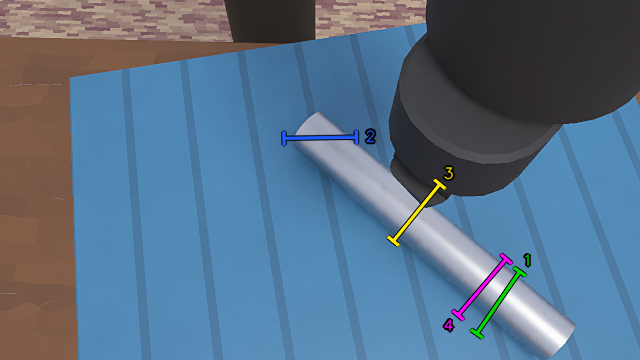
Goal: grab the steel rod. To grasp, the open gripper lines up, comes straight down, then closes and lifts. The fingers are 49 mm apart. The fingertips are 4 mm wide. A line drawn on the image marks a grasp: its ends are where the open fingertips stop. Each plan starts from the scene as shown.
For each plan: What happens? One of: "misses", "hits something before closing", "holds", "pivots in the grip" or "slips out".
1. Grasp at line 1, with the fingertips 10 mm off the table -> pivots in the grip
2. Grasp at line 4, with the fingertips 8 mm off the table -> pivots in the grip
